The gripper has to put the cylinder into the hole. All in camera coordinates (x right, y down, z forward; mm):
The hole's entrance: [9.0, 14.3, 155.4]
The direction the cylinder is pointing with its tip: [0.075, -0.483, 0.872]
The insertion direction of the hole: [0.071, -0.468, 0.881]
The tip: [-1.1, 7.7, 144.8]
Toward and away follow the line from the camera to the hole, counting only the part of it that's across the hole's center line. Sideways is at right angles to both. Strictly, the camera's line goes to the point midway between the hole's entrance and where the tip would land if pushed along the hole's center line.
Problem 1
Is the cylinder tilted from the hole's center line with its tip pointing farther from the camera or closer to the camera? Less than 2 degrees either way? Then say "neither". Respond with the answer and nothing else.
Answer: neither
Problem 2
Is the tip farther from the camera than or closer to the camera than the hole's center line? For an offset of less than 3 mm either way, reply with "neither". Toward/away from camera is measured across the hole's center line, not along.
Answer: closer
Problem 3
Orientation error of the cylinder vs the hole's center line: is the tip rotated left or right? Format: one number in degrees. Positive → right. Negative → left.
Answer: 0.2
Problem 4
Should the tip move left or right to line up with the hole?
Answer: right
